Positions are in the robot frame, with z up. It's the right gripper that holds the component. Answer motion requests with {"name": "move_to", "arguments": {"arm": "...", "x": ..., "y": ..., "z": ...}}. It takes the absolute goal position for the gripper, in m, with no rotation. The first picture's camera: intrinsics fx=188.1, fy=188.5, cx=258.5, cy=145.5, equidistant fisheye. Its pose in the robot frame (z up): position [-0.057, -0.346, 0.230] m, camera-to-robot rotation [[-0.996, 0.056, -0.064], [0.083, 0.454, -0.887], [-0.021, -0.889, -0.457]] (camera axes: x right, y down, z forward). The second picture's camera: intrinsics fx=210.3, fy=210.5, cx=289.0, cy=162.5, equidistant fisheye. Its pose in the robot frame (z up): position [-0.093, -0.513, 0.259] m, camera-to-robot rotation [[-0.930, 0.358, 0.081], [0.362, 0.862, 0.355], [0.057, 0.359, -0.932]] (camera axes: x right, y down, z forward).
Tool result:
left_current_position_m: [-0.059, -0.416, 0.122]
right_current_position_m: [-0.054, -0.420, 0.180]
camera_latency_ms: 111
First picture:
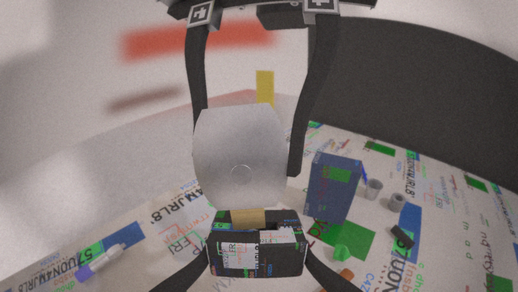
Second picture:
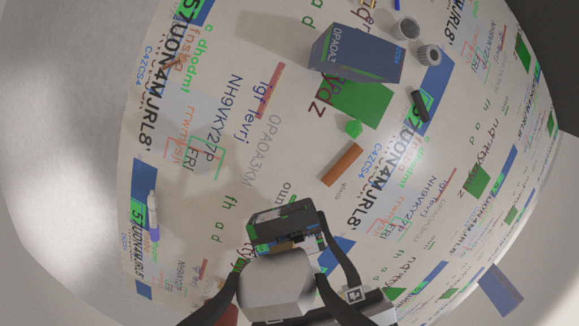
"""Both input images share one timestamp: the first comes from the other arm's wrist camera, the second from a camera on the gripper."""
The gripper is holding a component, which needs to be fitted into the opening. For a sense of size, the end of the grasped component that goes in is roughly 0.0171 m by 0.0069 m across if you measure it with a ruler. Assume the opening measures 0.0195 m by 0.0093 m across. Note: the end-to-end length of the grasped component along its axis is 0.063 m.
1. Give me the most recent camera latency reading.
111 ms
